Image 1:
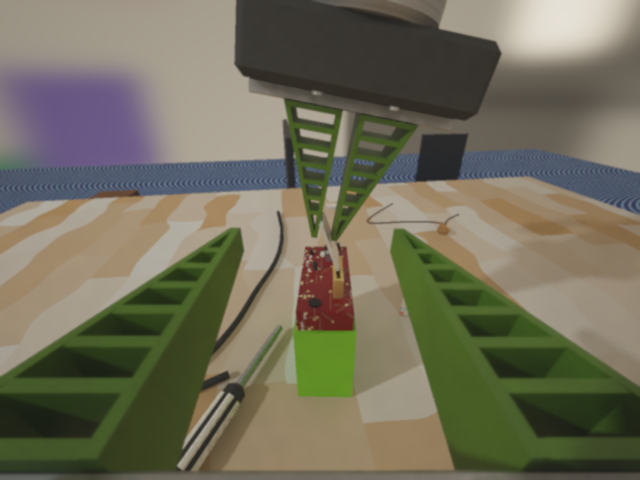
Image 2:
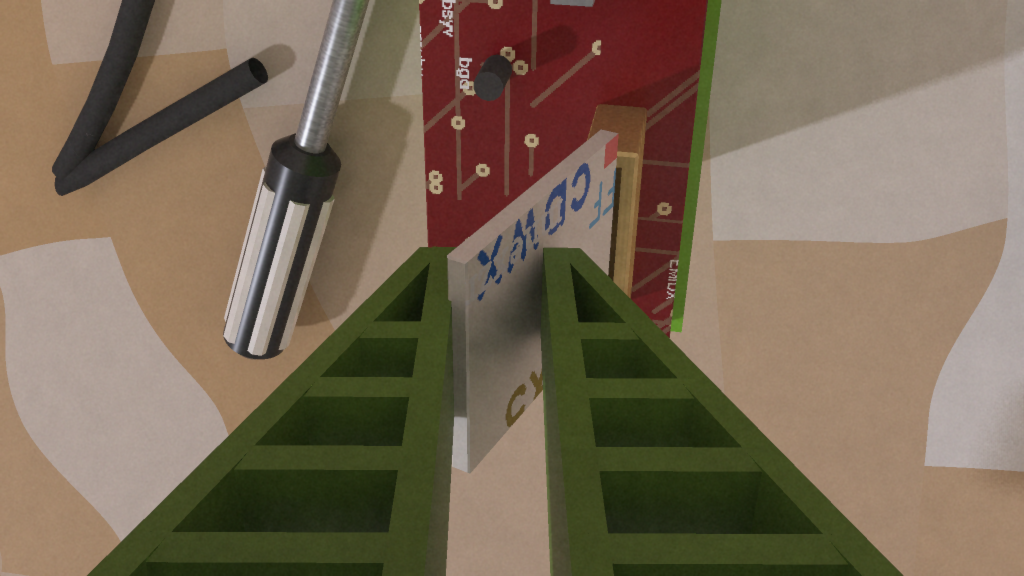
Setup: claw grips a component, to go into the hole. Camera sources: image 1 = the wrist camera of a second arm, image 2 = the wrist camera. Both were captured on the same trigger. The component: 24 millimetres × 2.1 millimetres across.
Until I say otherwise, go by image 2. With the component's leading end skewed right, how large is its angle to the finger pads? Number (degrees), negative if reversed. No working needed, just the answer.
+29
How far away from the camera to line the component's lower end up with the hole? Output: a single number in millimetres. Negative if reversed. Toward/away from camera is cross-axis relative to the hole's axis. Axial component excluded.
+5.2
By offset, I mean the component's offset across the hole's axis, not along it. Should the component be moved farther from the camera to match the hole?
Yes
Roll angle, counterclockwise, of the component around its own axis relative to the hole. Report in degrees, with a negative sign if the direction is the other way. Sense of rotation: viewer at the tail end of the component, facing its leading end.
0
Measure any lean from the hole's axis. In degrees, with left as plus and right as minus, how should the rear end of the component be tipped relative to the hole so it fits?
-19°
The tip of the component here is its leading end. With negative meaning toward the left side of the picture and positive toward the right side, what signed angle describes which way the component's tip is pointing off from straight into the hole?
+19°
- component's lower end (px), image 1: (337, 260)
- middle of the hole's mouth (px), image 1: (338, 267)
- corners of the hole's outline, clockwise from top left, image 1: (335, 256), (339, 256), (340, 278), (336, 278)
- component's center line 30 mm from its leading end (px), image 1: (322, 220)
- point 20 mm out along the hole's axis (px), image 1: (338, 239)
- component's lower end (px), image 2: (603, 227)
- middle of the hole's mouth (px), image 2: (603, 260)
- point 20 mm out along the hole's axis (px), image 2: (583, 358)
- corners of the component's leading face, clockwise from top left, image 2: (601, 128), (619, 132), (605, 317), (589, 312)
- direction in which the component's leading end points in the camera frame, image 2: [0.48, -0.46, 0.75]
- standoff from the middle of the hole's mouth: 1.5 mm
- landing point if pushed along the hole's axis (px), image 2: (605, 221)
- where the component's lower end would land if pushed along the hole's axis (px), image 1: (337, 262)
